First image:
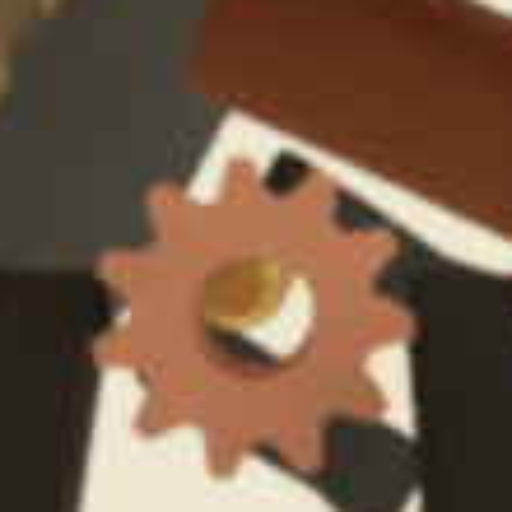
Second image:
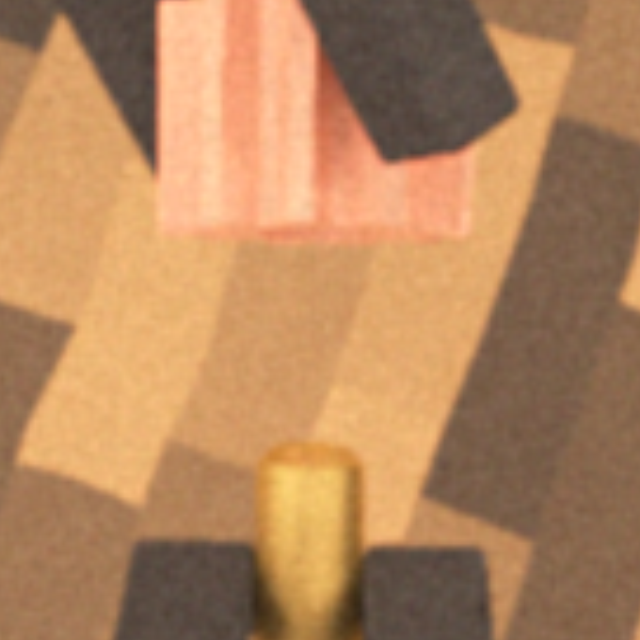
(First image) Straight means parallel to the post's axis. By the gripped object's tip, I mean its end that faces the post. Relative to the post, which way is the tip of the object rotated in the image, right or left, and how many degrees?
Right, 3 degrees
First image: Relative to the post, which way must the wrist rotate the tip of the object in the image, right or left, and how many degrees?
Left, 3 degrees
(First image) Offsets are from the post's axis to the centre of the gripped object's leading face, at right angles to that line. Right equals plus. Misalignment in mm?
2 mm
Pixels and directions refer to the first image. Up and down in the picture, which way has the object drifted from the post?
Down
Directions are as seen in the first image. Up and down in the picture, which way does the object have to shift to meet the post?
Up
